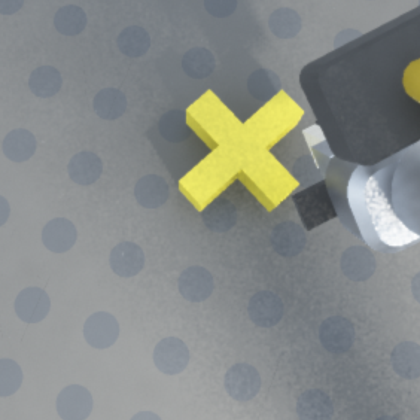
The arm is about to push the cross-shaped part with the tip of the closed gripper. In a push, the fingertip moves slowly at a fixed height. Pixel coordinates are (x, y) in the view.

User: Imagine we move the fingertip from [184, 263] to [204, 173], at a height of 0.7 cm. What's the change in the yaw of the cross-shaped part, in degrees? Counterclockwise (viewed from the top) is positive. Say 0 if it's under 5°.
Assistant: -26
